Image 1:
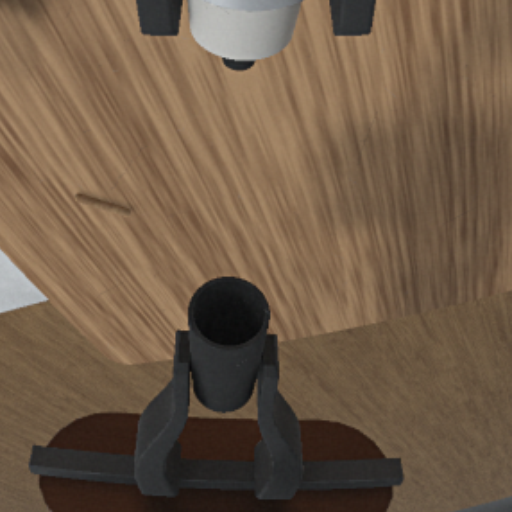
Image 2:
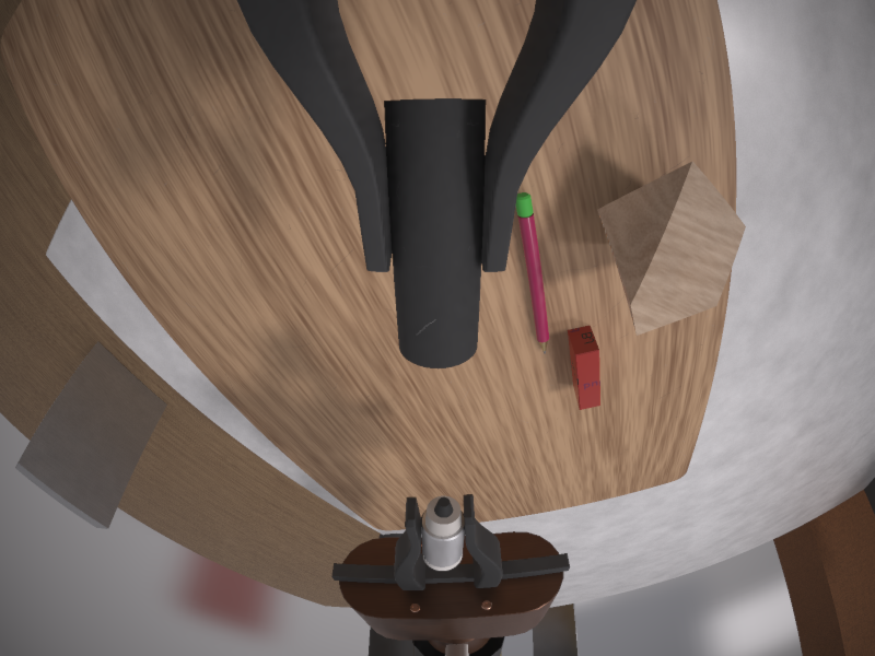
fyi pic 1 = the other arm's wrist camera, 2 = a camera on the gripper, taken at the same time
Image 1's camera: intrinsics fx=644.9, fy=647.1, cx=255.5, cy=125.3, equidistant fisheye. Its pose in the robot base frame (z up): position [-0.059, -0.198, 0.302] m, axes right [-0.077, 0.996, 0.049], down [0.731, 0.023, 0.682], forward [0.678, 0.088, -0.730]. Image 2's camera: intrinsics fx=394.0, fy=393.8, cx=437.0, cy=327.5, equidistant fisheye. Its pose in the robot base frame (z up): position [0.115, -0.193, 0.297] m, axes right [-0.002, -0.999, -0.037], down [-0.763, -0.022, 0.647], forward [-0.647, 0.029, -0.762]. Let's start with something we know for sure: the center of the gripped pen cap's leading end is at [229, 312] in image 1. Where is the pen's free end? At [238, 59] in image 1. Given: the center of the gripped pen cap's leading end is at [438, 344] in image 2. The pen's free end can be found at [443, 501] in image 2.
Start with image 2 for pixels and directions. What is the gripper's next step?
Move the gripped pen cap 2.2 mm to the right and 2.7 mm further from the camera. Then push it straight on.
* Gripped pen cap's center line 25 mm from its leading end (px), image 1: [225, 353]
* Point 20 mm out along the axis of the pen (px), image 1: [230, 159]
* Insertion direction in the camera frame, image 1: [0.08, -0.64, -0.76]
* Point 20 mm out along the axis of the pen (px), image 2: [444, 468]
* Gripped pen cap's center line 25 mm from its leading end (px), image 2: [436, 235]
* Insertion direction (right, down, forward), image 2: [0.00, 0.83, 0.55]
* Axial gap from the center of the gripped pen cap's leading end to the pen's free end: 68.5 mm
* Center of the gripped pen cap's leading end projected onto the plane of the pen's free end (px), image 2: [437, 508]
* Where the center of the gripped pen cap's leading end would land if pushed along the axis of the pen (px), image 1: [256, 76]
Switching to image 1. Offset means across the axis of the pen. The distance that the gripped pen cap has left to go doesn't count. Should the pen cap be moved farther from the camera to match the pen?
Yes
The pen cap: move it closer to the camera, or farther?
Farther
